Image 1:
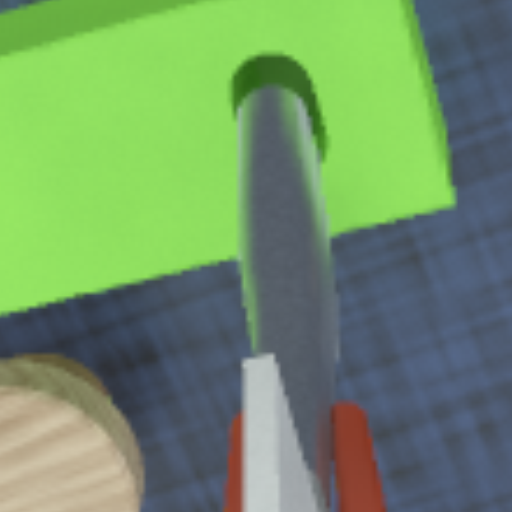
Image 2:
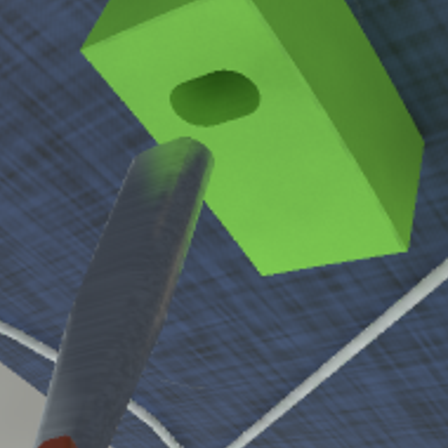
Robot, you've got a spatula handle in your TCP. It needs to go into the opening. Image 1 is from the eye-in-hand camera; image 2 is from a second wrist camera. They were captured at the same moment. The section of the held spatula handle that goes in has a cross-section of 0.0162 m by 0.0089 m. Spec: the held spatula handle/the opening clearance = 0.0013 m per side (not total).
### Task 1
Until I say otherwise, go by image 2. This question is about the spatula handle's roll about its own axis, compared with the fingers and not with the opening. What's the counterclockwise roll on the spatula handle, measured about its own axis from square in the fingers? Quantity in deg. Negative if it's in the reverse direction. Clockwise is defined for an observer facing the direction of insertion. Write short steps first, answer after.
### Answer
Across its leading end, its midline runs from [169, 140] to [184, 162]
Square in the fingers, that would run from [171, 140] to [182, 163]
So it's rolled about 11° counterclockwise
=> +11
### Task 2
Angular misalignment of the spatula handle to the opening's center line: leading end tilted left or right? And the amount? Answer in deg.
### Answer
Left, 1°
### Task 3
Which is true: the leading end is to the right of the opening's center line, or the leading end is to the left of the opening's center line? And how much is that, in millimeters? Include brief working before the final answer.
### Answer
Leading end at [176, 151], opening at [214, 99]
Gap along the axis ≈ 16.5 mm
Pushed straight in, it lands at [199, 96]
Its miss has a component of 14.6 px left
Scale that way ≈ 5.28 px/mm
Offset = 14.6 / 5.28 = 2.8 mm
=> Left, 2.8 mm
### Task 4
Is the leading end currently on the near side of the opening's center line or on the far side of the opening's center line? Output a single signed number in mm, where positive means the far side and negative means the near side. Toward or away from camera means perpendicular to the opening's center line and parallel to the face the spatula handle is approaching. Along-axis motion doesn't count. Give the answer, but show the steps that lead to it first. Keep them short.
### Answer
Image 2: leading end at [176, 151], opening at [214, 99]
Image 1: leading end at [278, 134], opening at [278, 118]
Let g be the gap along the axis, d the offset away from image 2's camera, and s the offset to the right in image 2
s ≈ -2.8 mm
In image 2 it looks 11.5 mm out along the axis: 0.66 g + 0.75 d + 0.01 s = 11.5
In image 1 it looks 0.3 mm across the axis (right is positive): -0.92 d - 0.39 s = 0.3
Solving: g = 16.5 mm, d = 0.9 mm
=> +0.9
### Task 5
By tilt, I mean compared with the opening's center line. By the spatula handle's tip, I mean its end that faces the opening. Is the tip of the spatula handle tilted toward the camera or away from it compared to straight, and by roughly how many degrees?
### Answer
Away from the camera, 6°
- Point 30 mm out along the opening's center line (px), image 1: [265, 187]
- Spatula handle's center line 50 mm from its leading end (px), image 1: [290, 314]
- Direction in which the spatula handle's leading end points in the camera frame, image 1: [0.02, -0.49, 0.87]
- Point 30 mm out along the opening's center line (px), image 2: [172, 206]
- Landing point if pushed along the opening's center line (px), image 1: [285, 99]
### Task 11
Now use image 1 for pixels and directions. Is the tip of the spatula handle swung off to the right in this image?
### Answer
No.
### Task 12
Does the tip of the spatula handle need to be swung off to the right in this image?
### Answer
Yes.
